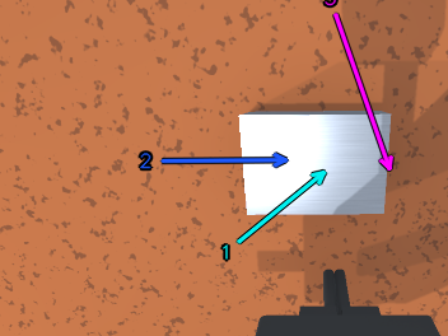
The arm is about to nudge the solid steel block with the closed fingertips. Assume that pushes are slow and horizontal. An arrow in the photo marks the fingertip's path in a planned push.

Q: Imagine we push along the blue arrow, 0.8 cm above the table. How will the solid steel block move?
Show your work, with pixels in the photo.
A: The push goes from (163, 160) to (285, 160).
In the photo, it goes mostly right.
The center of mass is at (315, 161).
The push's line passes through the center of mass.
Pushing right, through the center of mass, slides it with almost no turn.
Answer: It slides along with almost no turn.
